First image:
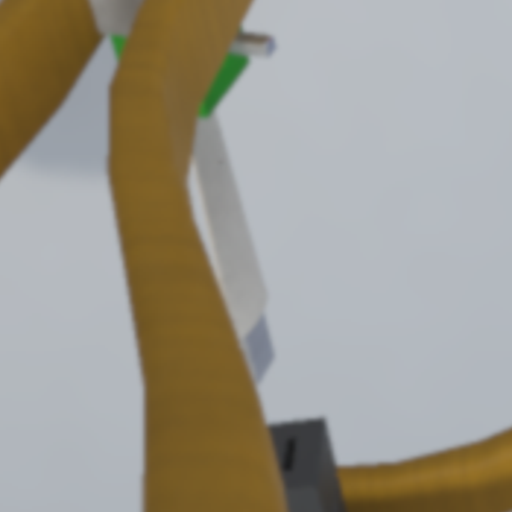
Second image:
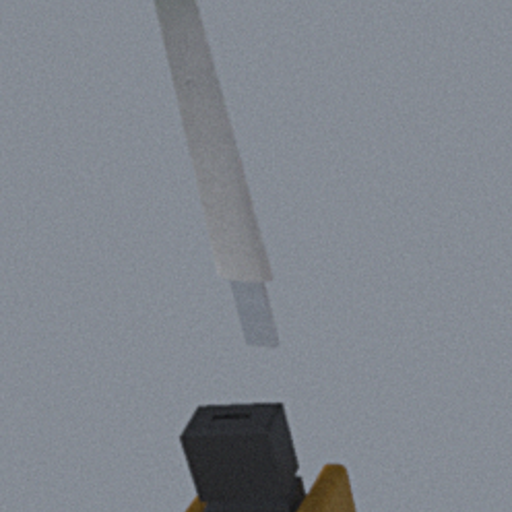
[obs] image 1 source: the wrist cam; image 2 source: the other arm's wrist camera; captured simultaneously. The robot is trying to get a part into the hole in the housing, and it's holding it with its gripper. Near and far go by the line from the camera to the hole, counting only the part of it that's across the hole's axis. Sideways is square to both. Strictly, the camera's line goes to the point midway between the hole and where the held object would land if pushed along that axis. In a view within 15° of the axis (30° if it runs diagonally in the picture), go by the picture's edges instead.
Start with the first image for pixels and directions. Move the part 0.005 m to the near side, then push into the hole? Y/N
No. Roll the part 20 degrees counterclockwise, as seen from its back end. Then make that move, and guide it straight in.
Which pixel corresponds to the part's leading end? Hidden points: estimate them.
[263, 371]
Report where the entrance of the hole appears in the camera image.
[289, 454]
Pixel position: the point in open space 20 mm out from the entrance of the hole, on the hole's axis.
[254, 316]
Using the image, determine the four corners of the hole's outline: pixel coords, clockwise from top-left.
[286, 438], [296, 437], [292, 470], [281, 471]
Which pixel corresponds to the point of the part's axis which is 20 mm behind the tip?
[227, 226]
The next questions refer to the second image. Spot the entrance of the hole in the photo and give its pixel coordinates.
[231, 416]
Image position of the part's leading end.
[263, 345]
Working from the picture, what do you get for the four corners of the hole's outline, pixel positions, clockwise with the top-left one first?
[213, 414], [252, 413], [249, 418], [210, 419]
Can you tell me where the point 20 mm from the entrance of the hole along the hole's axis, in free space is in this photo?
[182, 242]
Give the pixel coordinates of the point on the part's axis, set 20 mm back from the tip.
[216, 160]
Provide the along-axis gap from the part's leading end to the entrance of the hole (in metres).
0.007
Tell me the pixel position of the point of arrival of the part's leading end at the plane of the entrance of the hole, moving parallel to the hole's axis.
[278, 406]
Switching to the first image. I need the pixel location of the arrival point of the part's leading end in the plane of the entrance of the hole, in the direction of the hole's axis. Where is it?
[276, 420]
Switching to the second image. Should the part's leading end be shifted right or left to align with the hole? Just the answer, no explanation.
Left
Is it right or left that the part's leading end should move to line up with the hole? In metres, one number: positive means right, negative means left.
-0.005
